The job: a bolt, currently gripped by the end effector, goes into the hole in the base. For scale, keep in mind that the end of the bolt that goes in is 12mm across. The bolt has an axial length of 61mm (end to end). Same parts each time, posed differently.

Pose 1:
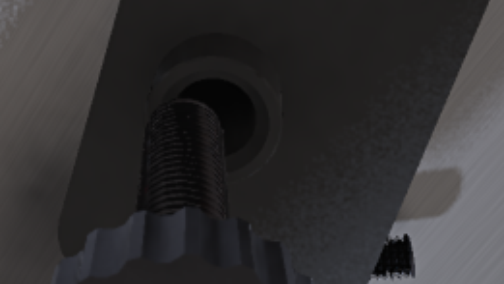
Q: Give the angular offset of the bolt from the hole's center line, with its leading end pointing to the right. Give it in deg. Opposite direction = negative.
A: -4

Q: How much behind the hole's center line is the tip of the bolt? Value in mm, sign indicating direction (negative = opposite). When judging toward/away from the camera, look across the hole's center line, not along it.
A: 1.4

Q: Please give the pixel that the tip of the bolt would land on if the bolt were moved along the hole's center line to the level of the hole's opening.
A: (185,127)

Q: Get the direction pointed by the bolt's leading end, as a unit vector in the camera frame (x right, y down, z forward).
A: [0.02, -0.36, 0.93]

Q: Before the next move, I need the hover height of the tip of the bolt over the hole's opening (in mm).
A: 2.3

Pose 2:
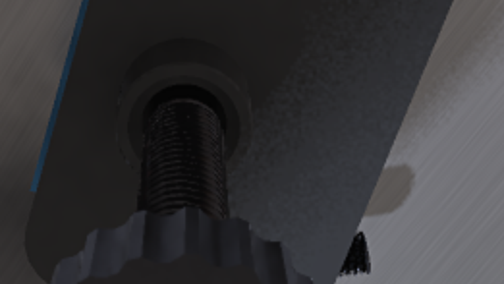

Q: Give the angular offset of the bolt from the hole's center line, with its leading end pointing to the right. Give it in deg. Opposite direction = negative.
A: 0

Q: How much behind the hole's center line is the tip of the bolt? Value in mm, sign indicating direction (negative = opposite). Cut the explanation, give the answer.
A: 0.0

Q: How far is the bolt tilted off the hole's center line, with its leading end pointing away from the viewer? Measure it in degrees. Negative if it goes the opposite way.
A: 0

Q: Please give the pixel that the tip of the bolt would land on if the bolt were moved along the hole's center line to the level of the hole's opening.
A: (183,128)

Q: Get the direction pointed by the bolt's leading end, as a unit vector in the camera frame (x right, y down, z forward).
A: [0.02, -0.36, 0.93]

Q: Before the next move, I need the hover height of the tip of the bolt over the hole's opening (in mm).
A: 1.6

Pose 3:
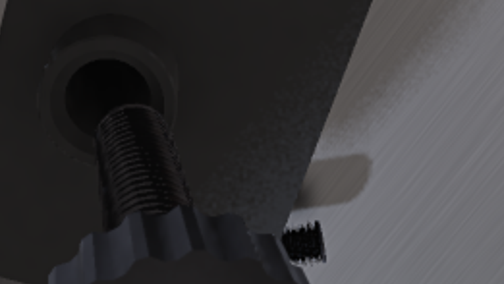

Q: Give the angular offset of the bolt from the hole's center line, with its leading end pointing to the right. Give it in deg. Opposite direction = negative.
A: -7

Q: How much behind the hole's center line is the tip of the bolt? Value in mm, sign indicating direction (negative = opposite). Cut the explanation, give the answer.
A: 4.3

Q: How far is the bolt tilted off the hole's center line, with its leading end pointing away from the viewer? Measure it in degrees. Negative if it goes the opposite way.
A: 2

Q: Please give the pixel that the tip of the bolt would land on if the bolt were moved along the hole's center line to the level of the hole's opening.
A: (132,135)

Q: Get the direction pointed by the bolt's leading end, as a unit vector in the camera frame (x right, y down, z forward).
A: [-0.12, -0.34, 0.93]

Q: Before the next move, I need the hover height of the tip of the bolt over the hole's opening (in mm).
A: 0.9

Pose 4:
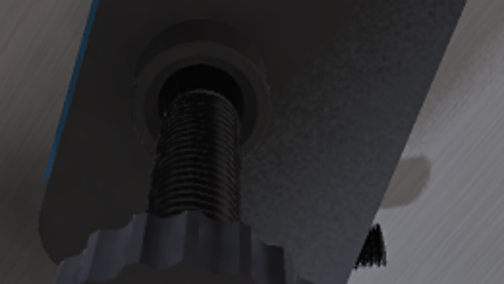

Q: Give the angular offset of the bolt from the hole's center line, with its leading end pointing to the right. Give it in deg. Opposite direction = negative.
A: 2

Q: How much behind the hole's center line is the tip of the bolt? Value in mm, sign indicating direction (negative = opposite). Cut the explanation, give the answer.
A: 1.9

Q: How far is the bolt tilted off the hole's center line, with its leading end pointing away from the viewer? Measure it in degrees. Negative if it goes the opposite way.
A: -2

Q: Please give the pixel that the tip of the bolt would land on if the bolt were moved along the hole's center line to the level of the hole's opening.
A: (200,121)

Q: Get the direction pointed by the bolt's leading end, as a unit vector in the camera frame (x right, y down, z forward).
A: [0.07, -0.38, 0.92]

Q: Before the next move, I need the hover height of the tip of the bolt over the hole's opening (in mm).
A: 0.8

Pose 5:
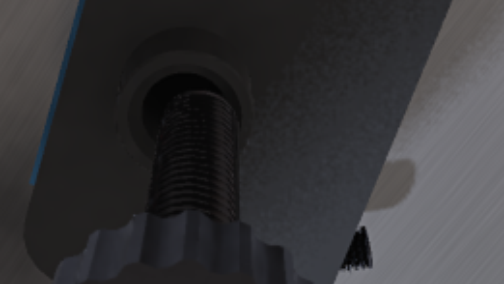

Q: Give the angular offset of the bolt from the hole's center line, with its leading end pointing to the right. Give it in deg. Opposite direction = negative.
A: 2

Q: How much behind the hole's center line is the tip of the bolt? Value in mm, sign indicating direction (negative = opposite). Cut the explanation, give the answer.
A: 0.8

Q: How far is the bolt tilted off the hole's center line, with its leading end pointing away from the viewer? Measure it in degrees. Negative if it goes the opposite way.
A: -2

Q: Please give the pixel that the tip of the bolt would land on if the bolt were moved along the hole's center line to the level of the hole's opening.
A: (199,122)

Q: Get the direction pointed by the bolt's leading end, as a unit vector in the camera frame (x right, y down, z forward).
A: [0.06, -0.38, 0.92]

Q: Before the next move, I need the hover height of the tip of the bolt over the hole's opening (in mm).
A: 0.6

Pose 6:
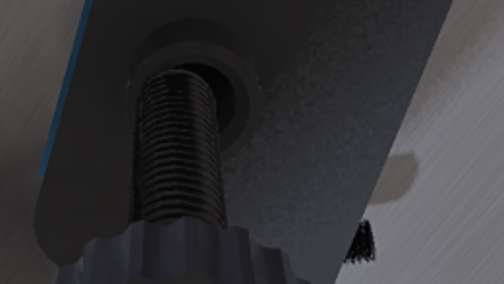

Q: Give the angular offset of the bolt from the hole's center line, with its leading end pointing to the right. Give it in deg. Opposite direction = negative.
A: -1

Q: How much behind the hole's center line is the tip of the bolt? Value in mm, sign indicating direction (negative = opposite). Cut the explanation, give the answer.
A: -2.2

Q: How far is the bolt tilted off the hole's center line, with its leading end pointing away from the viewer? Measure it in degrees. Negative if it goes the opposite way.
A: -6

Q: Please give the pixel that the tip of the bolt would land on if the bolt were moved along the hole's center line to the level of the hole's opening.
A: (175,93)

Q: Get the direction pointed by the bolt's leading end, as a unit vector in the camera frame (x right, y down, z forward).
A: [0.00, -0.45, 0.89]

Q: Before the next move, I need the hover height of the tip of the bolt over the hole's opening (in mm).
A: 3.7

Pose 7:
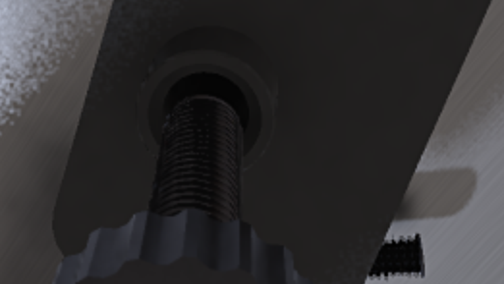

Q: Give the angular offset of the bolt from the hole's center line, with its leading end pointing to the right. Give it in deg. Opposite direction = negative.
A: -4

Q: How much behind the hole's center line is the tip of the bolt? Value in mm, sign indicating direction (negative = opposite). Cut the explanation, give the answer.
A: 1.7

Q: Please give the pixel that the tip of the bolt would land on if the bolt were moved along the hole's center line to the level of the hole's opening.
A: (203,128)

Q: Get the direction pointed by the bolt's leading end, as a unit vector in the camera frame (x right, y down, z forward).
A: [0.07, -0.37, 0.93]

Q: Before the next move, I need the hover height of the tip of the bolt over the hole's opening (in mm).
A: 0.5

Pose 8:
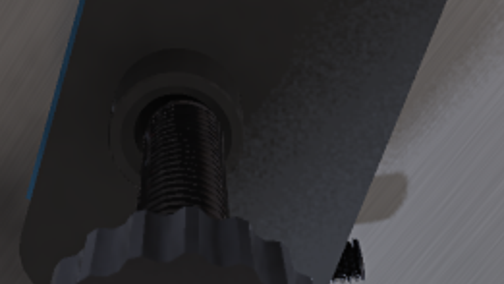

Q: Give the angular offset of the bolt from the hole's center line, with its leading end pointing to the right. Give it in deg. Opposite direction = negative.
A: 0

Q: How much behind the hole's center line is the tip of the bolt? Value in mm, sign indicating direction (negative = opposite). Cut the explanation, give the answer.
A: -1.7

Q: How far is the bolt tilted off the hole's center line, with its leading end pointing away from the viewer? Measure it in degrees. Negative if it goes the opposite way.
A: 0

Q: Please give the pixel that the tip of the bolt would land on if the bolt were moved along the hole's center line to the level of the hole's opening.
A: (183,128)

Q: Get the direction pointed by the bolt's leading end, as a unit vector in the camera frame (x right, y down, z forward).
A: [0.02, -0.35, 0.94]

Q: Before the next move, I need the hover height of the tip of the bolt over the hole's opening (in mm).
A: 2.6
